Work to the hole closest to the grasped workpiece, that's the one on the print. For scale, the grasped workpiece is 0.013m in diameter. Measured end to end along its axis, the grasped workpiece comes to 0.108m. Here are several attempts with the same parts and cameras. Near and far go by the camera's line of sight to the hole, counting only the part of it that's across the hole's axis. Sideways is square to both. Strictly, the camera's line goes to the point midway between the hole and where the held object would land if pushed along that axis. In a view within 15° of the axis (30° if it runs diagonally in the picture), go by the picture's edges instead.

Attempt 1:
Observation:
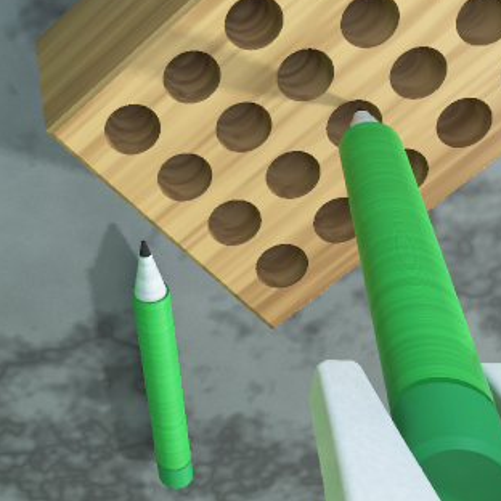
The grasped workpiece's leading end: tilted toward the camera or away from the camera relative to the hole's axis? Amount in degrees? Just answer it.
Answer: Away, 12 degrees
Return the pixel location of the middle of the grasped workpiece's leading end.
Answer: (359, 108)

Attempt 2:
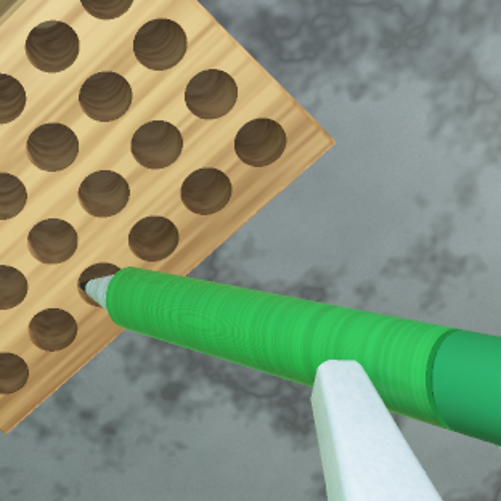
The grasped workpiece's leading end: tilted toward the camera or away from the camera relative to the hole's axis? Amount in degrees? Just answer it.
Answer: Away, 20 degrees
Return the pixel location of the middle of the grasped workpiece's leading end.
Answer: (81, 285)

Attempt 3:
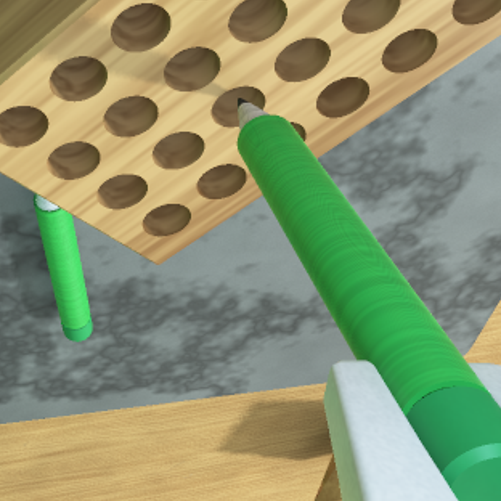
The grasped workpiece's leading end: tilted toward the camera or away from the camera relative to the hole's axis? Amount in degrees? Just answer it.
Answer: Away, 18 degrees
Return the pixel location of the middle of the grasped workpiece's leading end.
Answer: (240, 100)

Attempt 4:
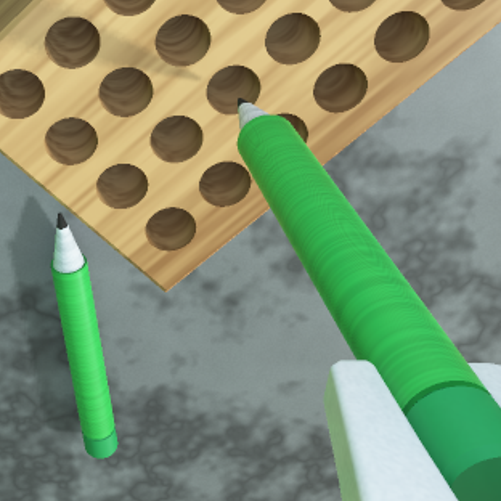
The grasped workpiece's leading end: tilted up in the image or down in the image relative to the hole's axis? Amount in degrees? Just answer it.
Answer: 0 degrees
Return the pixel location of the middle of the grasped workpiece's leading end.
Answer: (240, 100)
